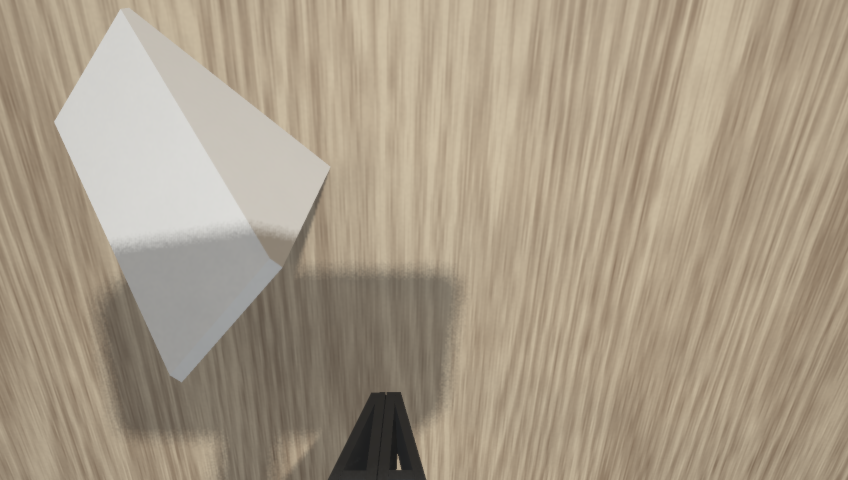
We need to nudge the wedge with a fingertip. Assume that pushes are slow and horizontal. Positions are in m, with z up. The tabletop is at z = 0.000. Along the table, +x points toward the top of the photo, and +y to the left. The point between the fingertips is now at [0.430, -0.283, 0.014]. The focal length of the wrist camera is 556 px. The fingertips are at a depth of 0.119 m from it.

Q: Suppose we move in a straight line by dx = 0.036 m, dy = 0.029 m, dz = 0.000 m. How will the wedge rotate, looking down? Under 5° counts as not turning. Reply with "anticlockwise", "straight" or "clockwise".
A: clockwise

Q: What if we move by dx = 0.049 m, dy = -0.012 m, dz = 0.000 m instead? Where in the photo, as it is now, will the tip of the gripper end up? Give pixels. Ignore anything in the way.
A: [446, 203]

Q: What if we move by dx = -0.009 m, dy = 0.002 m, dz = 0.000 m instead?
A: [378, 446]

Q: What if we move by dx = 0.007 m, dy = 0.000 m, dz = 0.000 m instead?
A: [386, 391]

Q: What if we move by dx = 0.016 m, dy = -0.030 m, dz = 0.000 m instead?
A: [534, 357]

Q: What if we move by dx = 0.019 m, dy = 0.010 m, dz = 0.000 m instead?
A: [336, 346]
